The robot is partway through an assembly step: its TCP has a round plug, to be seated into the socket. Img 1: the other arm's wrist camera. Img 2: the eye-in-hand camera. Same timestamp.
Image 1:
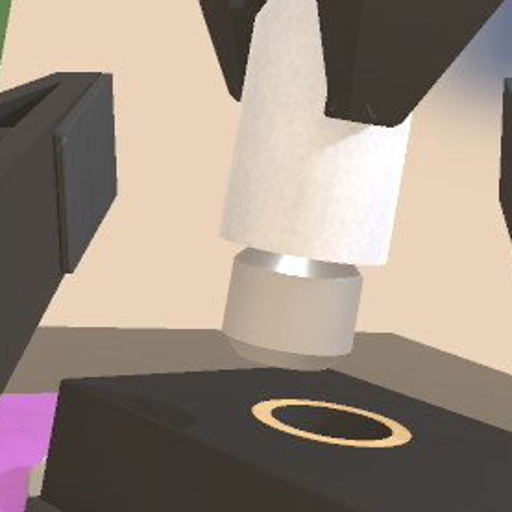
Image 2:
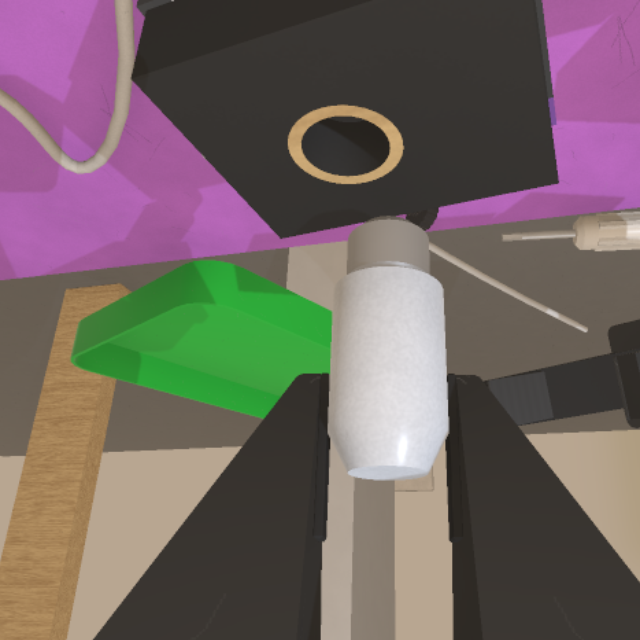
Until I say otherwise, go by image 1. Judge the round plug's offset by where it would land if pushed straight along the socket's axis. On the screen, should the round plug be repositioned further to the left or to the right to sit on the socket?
It should be repositioned further to the right.

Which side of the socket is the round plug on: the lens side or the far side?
the lens side
